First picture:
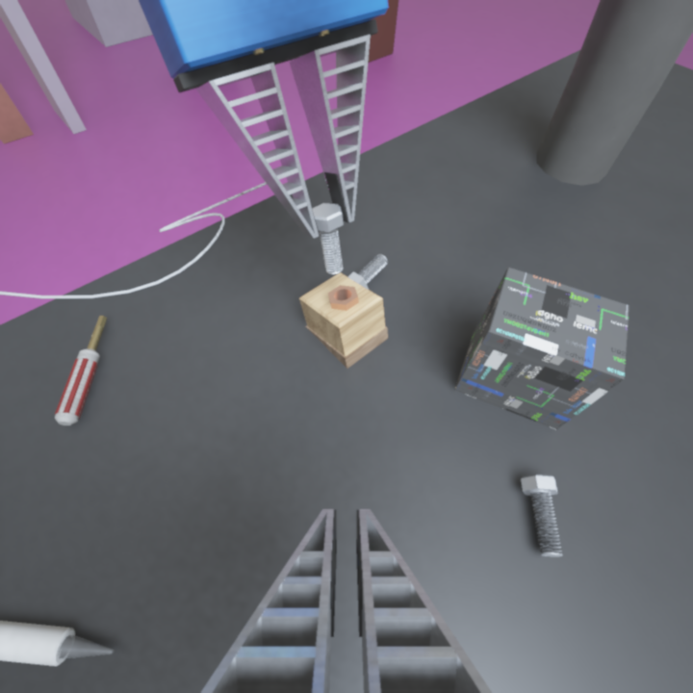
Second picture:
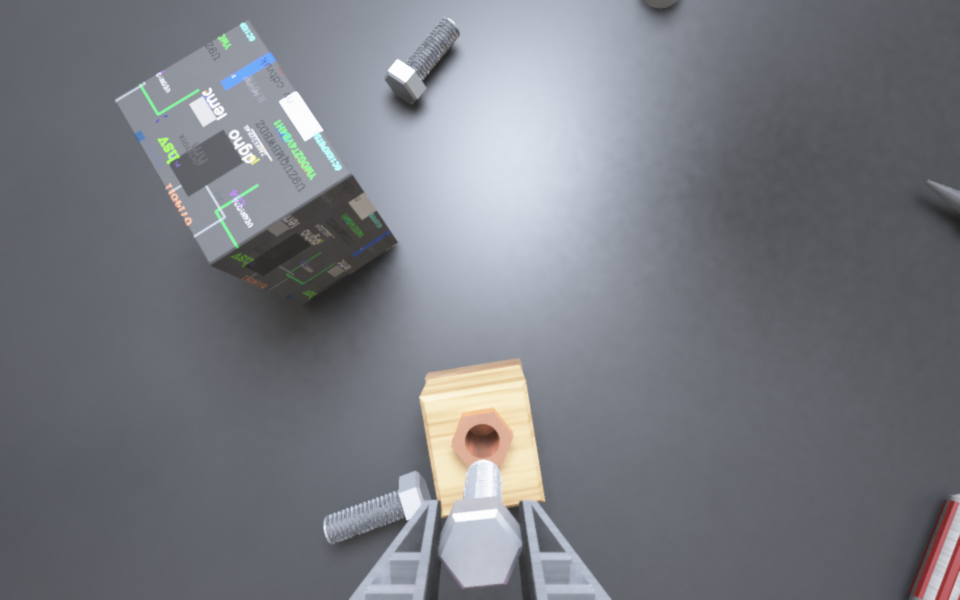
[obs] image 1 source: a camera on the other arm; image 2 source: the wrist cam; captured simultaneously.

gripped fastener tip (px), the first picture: [334, 269]
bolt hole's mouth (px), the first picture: [342, 294]
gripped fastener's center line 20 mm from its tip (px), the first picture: [330, 243]
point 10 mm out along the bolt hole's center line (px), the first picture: [340, 283]
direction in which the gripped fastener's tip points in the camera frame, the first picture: [0.11, 0.69, 0.72]
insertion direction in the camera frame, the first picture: [0.14, 0.68, 0.72]
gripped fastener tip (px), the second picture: [483, 477]
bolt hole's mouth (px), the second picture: [482, 441]
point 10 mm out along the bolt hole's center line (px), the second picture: [482, 451]
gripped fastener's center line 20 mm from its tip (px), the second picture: [482, 505]
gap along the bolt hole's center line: 19 mm
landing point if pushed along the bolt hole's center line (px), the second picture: [483, 454]
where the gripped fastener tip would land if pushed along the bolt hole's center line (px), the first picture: [338, 291]

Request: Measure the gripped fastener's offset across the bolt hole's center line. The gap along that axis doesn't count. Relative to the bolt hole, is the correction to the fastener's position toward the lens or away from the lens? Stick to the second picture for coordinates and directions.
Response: Toward the lens

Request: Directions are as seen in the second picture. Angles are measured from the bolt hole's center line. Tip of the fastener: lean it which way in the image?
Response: Left
